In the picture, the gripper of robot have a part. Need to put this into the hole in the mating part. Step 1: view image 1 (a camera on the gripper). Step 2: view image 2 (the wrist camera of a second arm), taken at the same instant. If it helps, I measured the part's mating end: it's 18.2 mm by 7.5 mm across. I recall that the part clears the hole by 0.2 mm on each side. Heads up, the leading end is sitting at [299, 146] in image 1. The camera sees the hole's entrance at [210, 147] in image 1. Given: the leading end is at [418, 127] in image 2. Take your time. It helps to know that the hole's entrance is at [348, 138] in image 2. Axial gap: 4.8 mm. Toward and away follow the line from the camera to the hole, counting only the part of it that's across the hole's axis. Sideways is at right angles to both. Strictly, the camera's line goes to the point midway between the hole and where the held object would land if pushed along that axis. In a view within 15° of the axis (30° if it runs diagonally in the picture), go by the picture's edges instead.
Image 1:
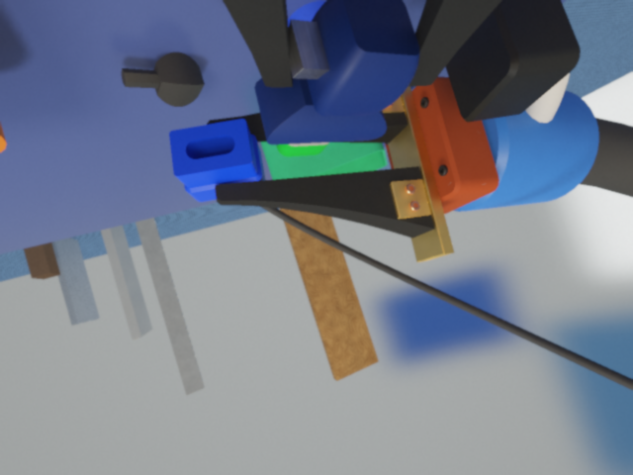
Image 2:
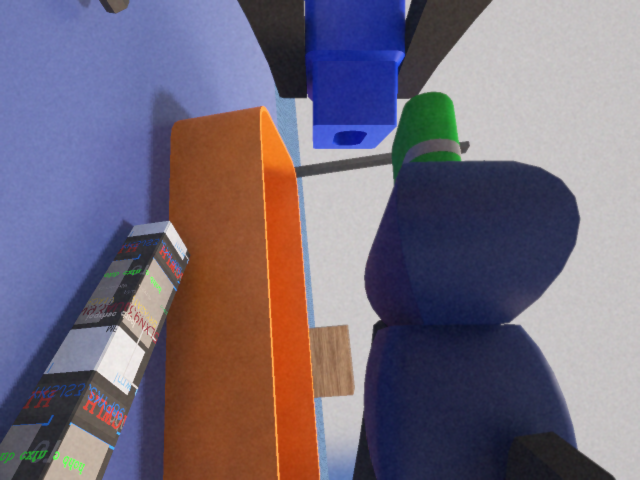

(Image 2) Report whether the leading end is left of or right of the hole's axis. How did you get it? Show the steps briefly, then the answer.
Leading end at [418, 127], hole at [348, 138]
Gap along the axis ≈ 4.8 mm
Pushed straight in, it lands at [419, 97]
Its miss has a component of 66.9 px right
Scale that way ≈ 4.77 px/mm
Offset = 66.9 / 4.77 = 14.0 mm
Answer: right
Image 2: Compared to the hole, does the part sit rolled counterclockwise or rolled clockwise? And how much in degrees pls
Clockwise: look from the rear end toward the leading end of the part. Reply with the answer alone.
counterclockwise, 3 deg
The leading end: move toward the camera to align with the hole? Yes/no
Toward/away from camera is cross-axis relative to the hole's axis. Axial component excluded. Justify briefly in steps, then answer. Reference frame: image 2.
Image 2: leading end at [418, 127], hole at [348, 138]
Image 1: leading end at [299, 146], hole at [210, 147]
Let g be the gap along the axis, d the offset away from image 2's camera, and s the offset to the right in image 2
s ≈ 14.0 mm
In image 2 it looks -1.5 mm out along the axis: 0.98 g + 0.2 d - 0.01 s = -1.5
In image 1 it looks 26.8 mm across the axis (right is positive): -0.97 d - 0.24 s = 26.8
Solving: g = 5.0 mm, d = -31.1 mm
Answer: no
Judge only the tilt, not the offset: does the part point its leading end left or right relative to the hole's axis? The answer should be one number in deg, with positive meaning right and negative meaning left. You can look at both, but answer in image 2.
-3
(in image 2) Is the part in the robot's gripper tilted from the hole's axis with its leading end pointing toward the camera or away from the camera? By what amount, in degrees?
away, 21 deg
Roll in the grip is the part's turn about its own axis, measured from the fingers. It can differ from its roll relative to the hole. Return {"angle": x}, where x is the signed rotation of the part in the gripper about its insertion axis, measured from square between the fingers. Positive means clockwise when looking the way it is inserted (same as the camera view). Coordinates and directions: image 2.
{"angle": -14}
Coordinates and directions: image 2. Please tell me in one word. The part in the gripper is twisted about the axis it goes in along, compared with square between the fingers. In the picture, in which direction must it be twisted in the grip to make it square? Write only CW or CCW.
CW
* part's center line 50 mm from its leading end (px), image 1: [368, 42]
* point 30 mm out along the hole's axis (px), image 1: [179, 101]
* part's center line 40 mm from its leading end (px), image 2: [445, 386]
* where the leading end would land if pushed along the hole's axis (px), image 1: [300, 152]
